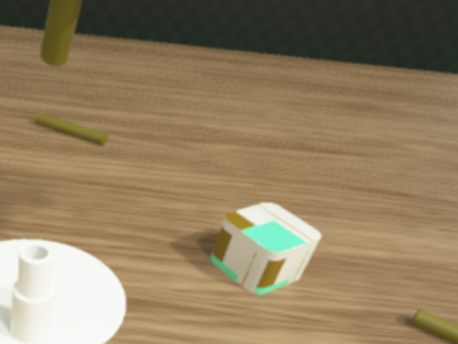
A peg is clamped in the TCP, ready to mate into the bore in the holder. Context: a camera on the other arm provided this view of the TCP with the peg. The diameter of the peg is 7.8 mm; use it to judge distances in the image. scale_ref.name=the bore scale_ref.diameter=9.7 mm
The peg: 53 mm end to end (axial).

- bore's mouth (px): [36, 252]
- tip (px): [53, 56]
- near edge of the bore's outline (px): [35, 259]
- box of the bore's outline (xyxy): [23, 244, 48, 259]
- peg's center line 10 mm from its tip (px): [61, 21]
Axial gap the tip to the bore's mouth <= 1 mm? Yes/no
no
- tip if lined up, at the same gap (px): [50, 50]
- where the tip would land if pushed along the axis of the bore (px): [38, 260]
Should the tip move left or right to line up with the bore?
left
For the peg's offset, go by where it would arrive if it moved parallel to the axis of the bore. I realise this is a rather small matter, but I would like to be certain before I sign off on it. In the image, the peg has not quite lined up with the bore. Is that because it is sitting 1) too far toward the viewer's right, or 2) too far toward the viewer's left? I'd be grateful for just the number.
1
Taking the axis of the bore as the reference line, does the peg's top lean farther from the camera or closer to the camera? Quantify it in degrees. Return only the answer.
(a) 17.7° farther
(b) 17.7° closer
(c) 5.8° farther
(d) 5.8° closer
b
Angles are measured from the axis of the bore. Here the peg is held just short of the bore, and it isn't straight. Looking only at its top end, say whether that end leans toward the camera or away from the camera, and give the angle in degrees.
Toward the camera, 17.7°
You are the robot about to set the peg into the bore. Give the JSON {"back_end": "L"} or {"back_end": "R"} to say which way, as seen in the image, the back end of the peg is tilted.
{"back_end": "R"}
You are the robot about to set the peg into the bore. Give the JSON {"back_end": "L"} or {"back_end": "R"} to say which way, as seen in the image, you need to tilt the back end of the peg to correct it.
{"back_end": "L"}
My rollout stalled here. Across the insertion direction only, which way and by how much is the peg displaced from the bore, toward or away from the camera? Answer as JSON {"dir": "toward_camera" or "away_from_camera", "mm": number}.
{"dir": "toward_camera", "mm": 4.9}
